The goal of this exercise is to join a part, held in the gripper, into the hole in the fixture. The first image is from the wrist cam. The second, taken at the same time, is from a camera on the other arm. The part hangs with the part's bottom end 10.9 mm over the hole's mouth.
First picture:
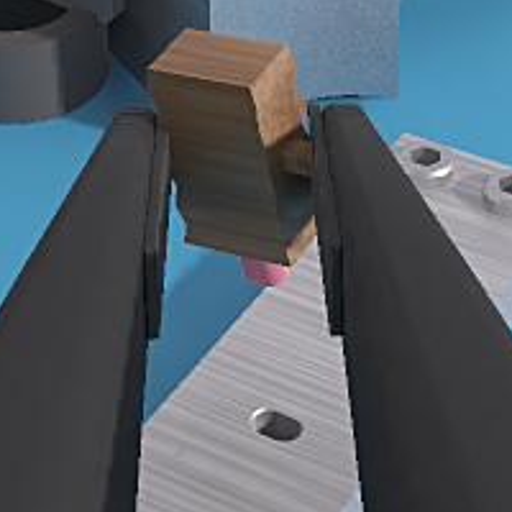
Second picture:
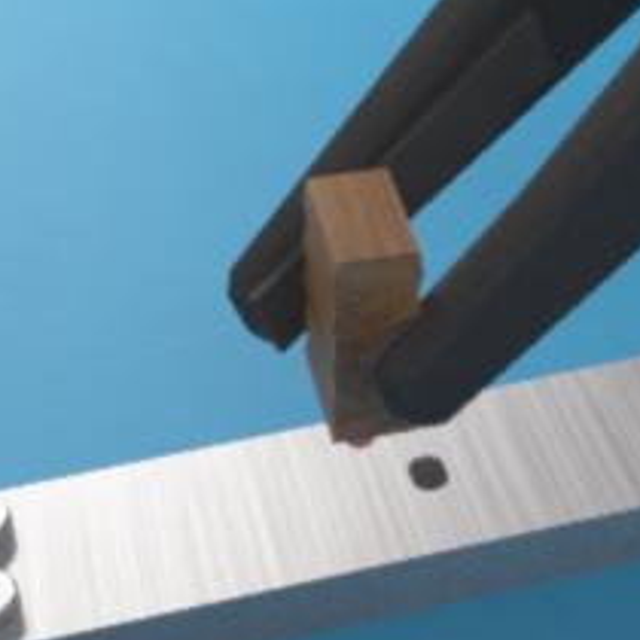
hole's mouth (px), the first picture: (276, 424)
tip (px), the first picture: (266, 275)
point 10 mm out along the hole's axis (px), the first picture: (274, 344)
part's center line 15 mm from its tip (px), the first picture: (237, 150)
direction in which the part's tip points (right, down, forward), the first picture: [0.20, 0.86, 0.46]
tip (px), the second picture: (357, 432)
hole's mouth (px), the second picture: (428, 472)
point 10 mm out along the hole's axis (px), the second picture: (421, 391)
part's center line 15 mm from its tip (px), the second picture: (360, 310)
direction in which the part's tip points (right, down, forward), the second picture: [-0.02, 0.76, 0.65]
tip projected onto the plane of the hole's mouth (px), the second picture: (367, 522)
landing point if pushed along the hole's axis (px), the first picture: (268, 361)

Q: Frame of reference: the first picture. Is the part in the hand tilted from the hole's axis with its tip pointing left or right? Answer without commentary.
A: right

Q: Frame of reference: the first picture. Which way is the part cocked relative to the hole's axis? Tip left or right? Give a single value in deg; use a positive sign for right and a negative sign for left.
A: 9

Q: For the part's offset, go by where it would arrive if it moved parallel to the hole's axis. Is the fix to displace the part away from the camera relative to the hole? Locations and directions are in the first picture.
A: No

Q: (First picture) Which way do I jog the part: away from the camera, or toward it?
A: toward

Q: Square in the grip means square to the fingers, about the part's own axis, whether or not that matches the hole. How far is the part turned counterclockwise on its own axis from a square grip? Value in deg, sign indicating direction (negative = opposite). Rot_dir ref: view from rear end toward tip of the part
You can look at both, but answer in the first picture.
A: -31

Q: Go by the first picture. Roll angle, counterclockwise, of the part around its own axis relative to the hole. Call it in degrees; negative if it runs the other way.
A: 1

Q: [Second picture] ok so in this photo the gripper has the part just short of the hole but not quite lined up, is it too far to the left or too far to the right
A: too far to the left

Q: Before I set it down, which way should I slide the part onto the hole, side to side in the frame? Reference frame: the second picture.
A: Right

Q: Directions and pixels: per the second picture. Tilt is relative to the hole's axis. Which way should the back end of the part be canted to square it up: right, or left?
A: It should be canted left.
